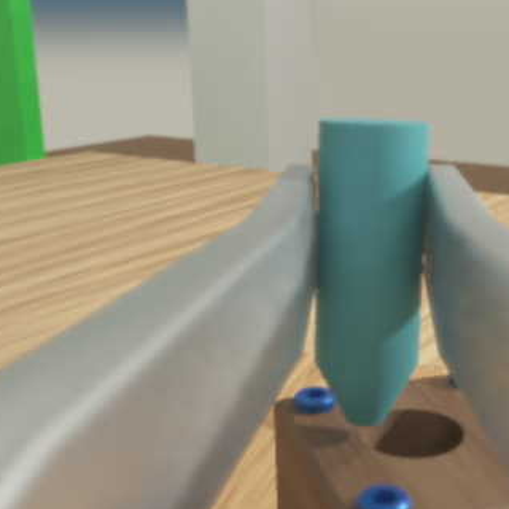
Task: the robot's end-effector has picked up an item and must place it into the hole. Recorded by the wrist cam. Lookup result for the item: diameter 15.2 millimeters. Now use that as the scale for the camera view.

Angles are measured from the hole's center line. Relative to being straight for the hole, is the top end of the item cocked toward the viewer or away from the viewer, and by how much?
Away from the viewer, 4°

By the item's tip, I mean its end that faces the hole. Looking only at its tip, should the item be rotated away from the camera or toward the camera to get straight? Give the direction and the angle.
Away from the camera, 4°

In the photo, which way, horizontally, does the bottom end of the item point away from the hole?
Left

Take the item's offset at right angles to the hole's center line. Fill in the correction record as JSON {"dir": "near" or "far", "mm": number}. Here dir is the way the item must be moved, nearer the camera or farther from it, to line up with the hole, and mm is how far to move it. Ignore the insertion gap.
{"dir": "far", "mm": 1}

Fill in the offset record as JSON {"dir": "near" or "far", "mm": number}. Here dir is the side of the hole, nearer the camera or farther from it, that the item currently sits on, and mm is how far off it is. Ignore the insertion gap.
{"dir": "near", "mm": 1}

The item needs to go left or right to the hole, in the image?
Right
